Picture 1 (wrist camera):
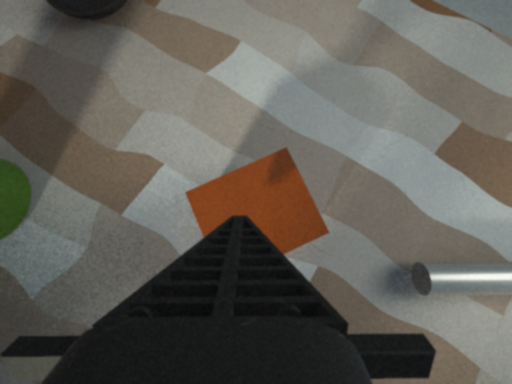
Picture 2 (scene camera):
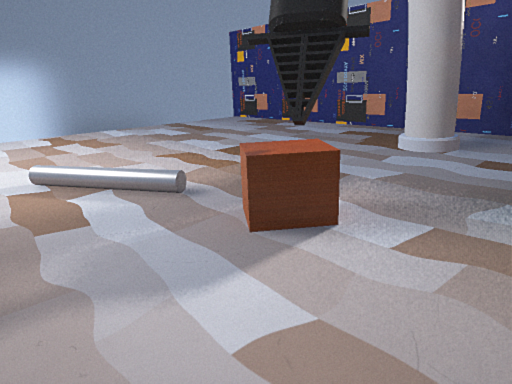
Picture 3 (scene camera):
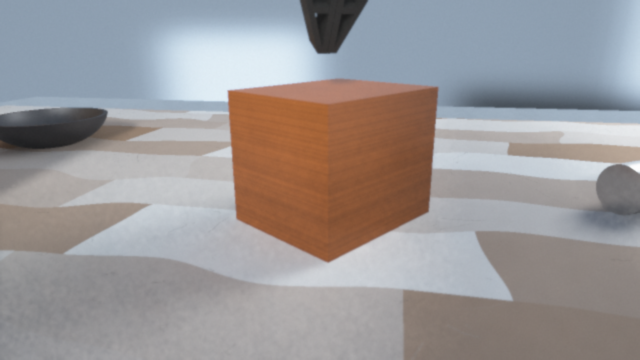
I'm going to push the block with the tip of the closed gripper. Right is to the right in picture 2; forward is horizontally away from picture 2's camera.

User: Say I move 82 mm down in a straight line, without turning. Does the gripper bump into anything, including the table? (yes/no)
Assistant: yes
